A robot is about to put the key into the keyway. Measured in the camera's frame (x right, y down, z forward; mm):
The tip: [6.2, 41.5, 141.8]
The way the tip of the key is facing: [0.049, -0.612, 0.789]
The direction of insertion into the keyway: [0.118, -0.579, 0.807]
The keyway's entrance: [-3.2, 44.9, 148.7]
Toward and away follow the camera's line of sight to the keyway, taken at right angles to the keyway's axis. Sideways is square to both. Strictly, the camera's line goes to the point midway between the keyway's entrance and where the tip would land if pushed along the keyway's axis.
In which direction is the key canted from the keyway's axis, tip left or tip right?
left
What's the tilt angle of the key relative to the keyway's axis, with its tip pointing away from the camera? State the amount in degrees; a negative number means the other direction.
-2
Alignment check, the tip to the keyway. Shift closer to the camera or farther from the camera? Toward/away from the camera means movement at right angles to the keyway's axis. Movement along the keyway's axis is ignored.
farther
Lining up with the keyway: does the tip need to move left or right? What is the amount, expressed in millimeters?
9.2 mm left
